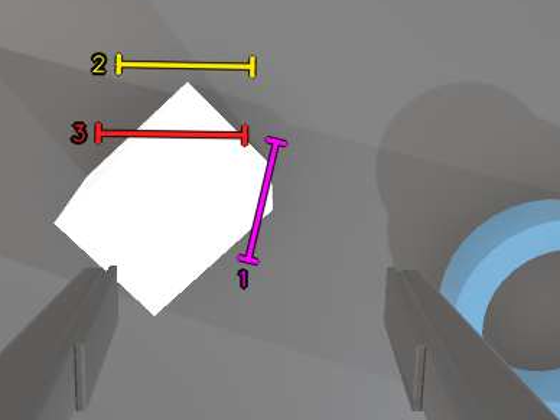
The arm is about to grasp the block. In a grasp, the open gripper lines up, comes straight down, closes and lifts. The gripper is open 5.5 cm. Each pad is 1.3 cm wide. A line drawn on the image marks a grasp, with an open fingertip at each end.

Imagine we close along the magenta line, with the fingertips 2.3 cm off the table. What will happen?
It slips out as the fingers close.
